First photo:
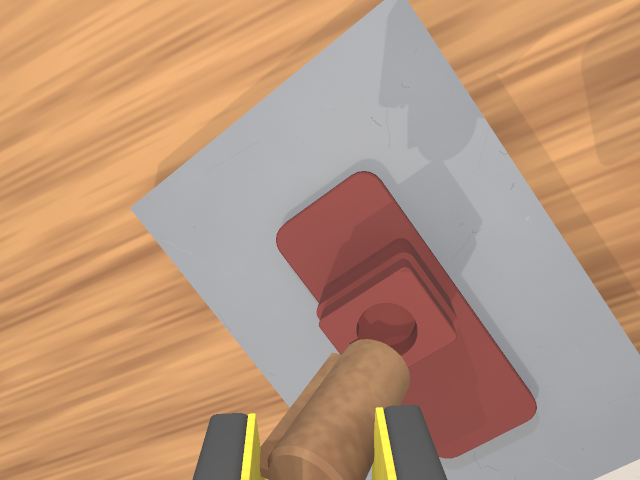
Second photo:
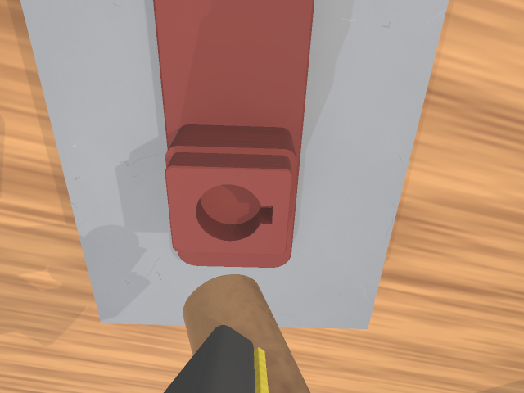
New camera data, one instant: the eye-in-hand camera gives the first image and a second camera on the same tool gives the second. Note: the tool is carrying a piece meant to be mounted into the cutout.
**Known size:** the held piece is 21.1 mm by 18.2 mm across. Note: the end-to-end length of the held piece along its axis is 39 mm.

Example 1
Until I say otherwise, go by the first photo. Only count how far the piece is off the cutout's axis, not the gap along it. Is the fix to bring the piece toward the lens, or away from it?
Away from the lens, 3.9 mm.

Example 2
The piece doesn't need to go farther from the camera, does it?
Yes, it does.

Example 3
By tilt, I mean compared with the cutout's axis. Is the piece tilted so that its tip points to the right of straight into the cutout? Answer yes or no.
yes

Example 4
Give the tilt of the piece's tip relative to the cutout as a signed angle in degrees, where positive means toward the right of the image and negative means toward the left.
+20°

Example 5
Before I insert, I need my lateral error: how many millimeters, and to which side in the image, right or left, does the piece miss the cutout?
3.0 mm, left

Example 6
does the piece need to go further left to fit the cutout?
no

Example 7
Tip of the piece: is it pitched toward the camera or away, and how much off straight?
Toward, 8°

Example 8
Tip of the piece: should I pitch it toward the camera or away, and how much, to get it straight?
Away, 8°

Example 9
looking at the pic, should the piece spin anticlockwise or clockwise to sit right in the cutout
anticlockwise

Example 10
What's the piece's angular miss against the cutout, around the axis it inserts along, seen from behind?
34 degrees clockwise
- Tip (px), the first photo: [376, 367]
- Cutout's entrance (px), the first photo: [386, 331]
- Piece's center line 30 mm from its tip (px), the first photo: [325, 454]
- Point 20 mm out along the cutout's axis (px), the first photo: [388, 362]
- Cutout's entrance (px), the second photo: [229, 213]
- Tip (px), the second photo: [221, 300]
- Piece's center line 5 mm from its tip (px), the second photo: [227, 317]
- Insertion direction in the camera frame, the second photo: [0.00, -0.49, 0.87]
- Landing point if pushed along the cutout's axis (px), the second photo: [230, 227]
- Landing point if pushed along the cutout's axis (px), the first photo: [377, 319]

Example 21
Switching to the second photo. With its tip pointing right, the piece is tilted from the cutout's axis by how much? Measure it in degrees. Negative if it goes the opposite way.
-21
